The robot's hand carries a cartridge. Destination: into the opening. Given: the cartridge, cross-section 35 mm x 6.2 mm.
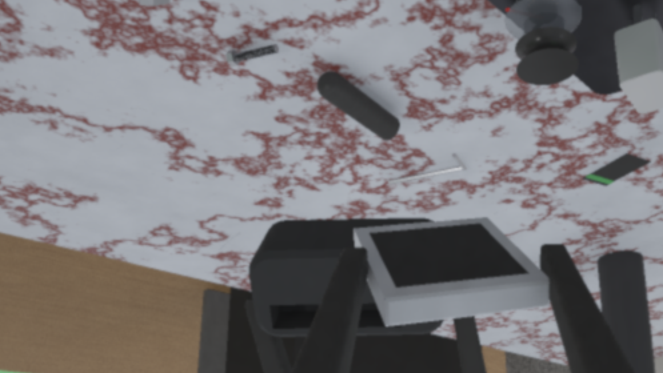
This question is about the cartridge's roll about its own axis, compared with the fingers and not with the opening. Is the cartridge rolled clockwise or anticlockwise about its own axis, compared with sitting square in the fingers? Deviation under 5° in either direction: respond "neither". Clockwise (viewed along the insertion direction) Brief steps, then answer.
Across its leading end, its midline runs from (356, 239) to (483, 227)
Square in the fingers, that would run from (356, 239) to (483, 227)
So it's rolled about 0°
=> neither

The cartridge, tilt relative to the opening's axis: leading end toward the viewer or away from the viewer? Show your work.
Leading end at (421, 233)
30 mm back along its center line: (451, 275)
If it were straight, that would be at (419, 284)
The difference has a component of 12.0 px toward the viewer
At about 4.06 px/mm, that's 12.0 / 4.06 = 3.0 mm
Its back end leans asin(3.0 / 30) = 6° that way, so its leading end points away from the viewer
=> Away

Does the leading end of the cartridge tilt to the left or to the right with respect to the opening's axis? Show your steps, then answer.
Leading end at (421, 233)
30 mm back along its center line: (451, 275)
If it were straight, that would be at (419, 284)
The difference has a component of 29.9 px to the right
At about 4.49 px/mm, that's 29.9 / 4.49 = 6.7 mm
Its back end leans asin(6.7 / 30) = 13° that way, so its leading end points to the left
=> Left

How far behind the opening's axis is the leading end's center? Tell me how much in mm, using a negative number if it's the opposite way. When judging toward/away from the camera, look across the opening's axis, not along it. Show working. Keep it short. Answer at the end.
Leading end at (421, 233), opening at (336, 316)
Gap along the axis ≈ 4.3 mm
Pushed straight in, it lands at (421, 227)
Its miss has a component of 101.6 px toward the viewer
Scale that way ≈ 3.3 px/mm
Offset = 101.6 / 3.3 = 30.8 mm
=> -30.8
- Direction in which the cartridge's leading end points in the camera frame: [-0.25, -0.39, 0.89]
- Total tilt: 14°
